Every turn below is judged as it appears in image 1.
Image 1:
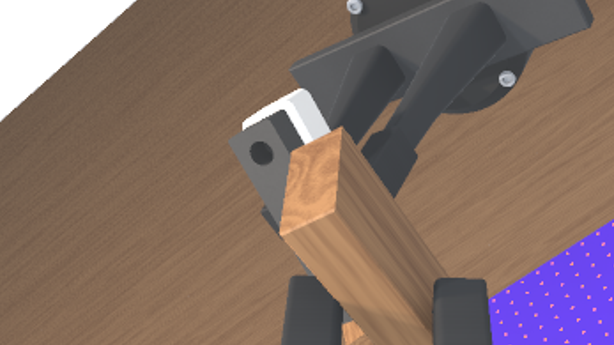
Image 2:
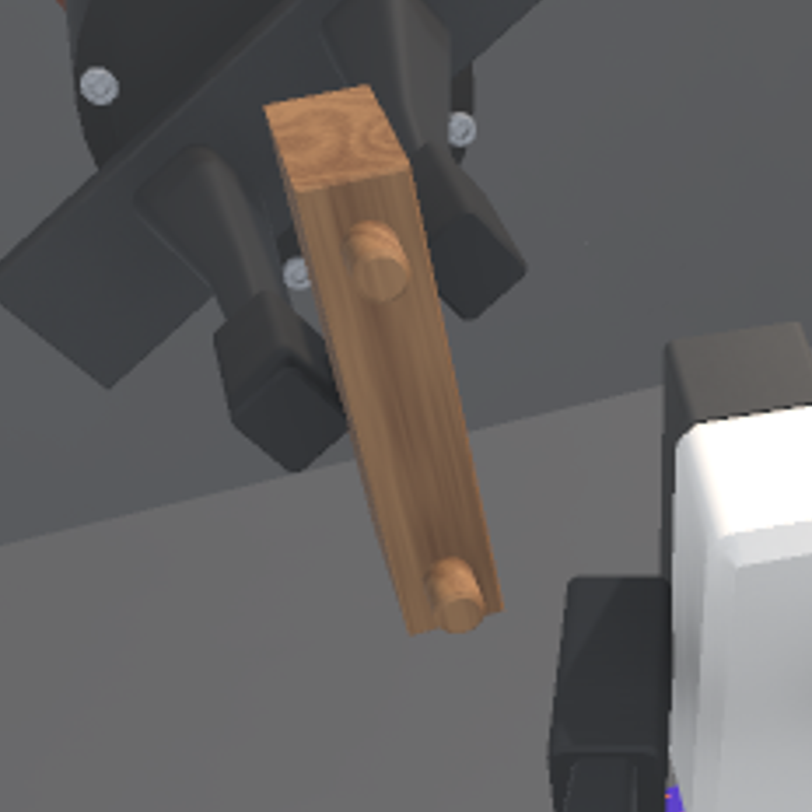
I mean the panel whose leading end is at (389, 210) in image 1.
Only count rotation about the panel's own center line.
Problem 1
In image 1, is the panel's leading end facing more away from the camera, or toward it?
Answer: away

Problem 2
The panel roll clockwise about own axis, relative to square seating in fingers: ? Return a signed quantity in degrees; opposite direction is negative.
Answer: -31

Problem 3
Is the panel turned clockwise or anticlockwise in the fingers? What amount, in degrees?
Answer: anticlockwise, 31°
